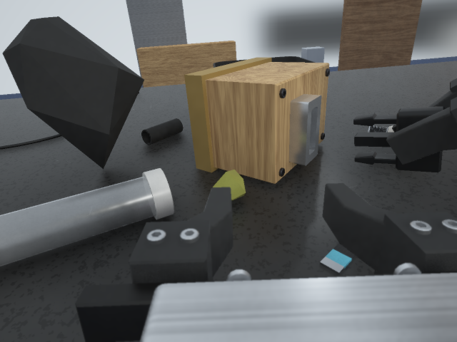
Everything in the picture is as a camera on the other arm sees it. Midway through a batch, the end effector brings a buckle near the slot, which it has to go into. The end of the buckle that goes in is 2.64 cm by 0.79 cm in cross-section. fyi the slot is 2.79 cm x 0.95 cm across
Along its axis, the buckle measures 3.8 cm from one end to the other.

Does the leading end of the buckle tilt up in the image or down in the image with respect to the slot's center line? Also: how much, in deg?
down, 8.4 deg

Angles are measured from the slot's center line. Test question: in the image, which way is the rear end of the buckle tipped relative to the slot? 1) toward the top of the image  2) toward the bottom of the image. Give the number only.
1

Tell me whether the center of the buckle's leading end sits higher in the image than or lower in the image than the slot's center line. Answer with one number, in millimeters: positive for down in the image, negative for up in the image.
+0.9

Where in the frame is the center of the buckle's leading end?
(355, 139)

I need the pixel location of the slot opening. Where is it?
(313, 130)

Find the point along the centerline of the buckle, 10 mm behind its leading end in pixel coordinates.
(376, 139)

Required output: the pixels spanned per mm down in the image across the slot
1.7

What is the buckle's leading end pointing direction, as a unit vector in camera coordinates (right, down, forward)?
[-0.81, -0.06, 0.58]

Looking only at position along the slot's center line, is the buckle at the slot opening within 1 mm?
no

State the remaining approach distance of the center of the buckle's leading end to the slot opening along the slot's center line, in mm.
24.1 mm

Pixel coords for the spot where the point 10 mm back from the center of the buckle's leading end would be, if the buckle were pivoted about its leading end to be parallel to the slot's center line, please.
(375, 142)

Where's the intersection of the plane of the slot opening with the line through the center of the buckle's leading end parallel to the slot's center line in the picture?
(312, 132)

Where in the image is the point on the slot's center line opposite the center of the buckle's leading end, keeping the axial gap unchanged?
(356, 137)

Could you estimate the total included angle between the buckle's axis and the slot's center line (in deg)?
8.4 deg
